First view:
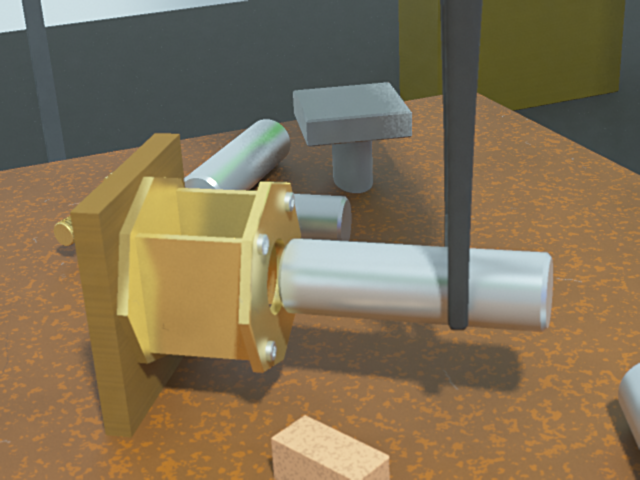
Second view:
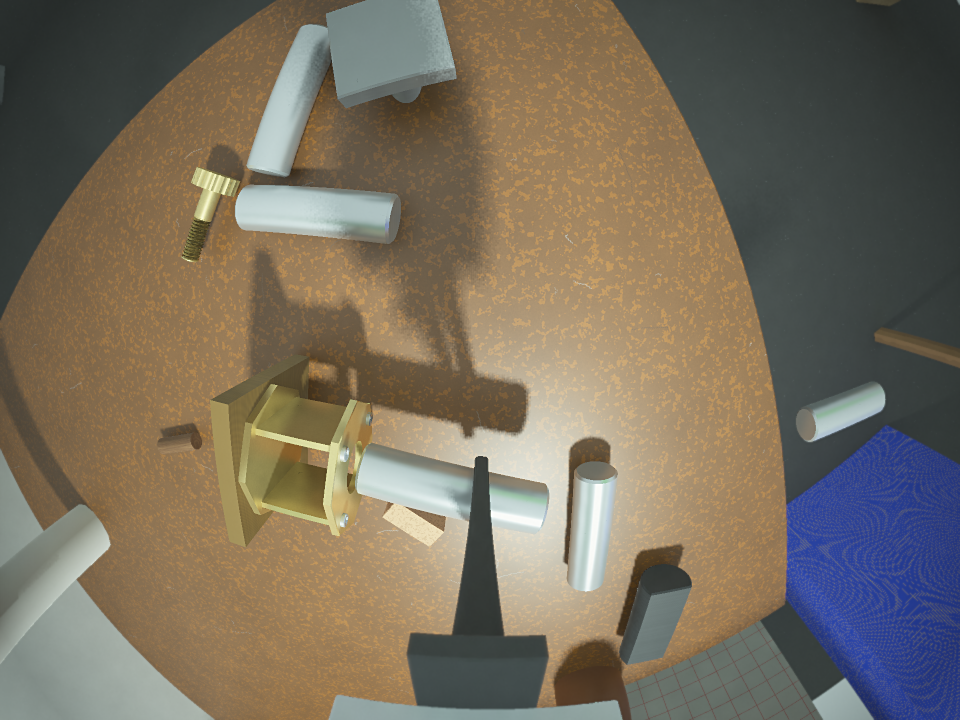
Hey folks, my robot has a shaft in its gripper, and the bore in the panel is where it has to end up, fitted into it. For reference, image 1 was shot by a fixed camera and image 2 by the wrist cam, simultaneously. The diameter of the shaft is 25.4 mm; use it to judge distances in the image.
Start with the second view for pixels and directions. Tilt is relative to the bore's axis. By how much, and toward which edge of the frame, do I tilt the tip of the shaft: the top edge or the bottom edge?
5° toward the bottom edge

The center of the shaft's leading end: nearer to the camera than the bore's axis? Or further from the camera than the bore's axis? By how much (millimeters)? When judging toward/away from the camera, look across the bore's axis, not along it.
Nearer, 0.5 mm
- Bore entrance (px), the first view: (277, 276)
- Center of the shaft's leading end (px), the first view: (289, 275)
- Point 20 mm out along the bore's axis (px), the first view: (334, 279)
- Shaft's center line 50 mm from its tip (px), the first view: (433, 285)
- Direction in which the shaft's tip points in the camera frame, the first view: [-0.95, -0.05, 0.29]
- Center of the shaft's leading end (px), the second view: (362, 467)
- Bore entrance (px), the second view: (355, 467)
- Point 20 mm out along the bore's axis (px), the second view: (395, 475)
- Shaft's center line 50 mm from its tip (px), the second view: (465, 493)
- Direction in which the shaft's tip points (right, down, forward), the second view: [-0.97, -0.23, -0.01]
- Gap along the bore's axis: 3.9 mm
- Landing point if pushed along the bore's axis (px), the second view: (355, 465)
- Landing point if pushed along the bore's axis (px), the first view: (278, 274)
